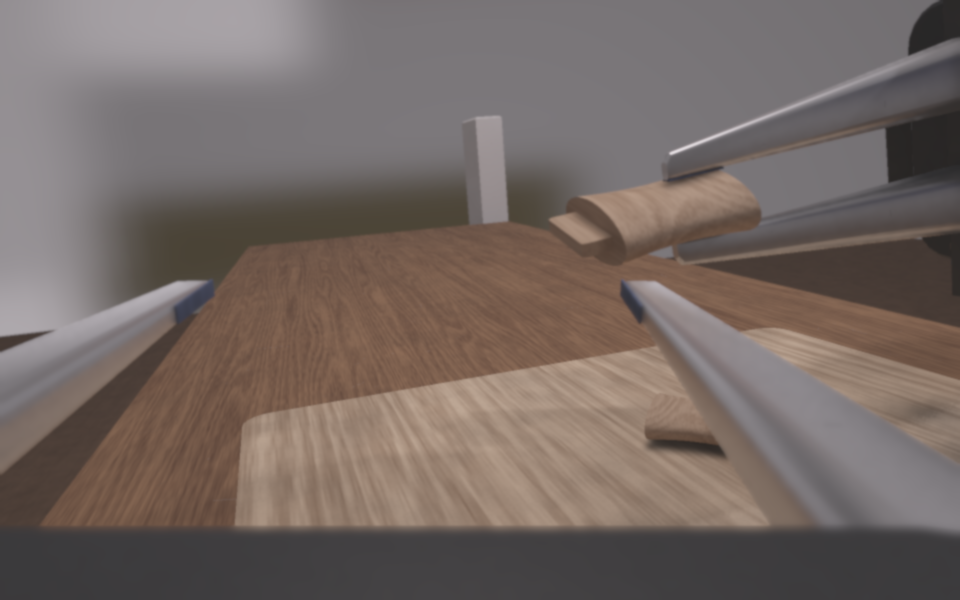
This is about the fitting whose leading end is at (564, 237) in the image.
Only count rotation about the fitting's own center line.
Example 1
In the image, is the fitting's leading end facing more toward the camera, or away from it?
toward
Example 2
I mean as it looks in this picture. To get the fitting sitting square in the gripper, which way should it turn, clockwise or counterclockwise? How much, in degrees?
14 deg counterclockwise
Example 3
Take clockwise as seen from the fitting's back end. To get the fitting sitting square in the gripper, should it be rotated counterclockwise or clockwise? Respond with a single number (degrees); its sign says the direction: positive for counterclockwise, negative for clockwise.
-14
